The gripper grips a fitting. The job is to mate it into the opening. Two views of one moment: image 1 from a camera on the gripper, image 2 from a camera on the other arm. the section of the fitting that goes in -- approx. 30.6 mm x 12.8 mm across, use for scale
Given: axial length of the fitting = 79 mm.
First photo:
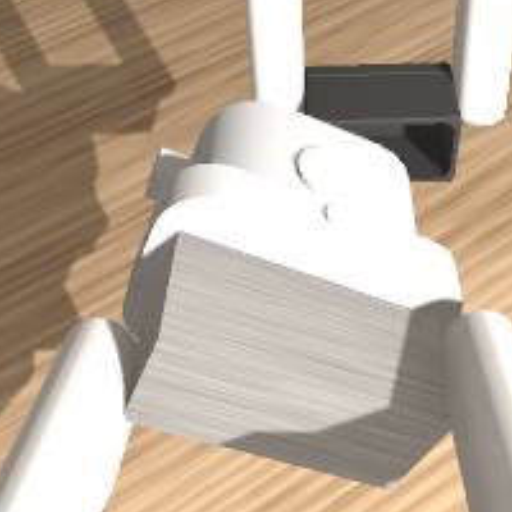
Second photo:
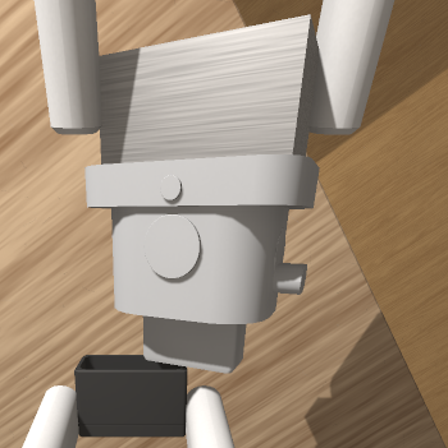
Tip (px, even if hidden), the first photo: (296, 146)
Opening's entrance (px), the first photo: (381, 153)
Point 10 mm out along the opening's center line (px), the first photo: (383, 180)
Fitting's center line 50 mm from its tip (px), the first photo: (291, 297)
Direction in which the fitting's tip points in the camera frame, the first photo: [0.01, -0.74, 0.68]
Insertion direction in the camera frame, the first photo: [0.01, -0.77, 0.64]
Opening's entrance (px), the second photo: (132, 362)
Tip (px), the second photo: (192, 360)
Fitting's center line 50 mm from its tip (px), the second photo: (200, 189)
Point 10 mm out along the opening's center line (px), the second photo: (131, 332)
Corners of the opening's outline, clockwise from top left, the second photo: (86, 355), (180, 355), (183, 369), (78, 369)
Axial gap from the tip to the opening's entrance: 1.6 mm
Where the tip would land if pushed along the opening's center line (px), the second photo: (192, 365)
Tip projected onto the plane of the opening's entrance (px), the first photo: (296, 142)

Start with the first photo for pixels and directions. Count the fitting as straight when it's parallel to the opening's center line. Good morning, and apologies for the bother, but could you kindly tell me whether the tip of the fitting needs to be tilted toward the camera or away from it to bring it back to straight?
Toward

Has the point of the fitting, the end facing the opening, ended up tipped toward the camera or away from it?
Away from it

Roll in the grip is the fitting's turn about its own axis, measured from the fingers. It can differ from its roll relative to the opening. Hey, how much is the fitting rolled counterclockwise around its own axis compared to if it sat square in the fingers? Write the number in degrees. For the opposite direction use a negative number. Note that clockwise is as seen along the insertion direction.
-26

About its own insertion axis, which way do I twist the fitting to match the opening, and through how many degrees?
Counterclockwise, through 26 degrees.

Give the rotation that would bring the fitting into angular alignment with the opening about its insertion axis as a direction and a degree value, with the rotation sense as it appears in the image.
anticlockwise 26 deg

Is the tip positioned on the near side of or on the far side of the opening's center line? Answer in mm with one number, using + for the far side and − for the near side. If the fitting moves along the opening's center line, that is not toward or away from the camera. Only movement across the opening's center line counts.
-4.4

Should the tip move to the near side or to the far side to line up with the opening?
Far side

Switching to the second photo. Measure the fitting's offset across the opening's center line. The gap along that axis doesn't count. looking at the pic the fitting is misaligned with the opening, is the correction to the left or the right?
to the left

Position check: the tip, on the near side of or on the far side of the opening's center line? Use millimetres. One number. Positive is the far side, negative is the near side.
-3.3

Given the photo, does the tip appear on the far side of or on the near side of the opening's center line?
Near side
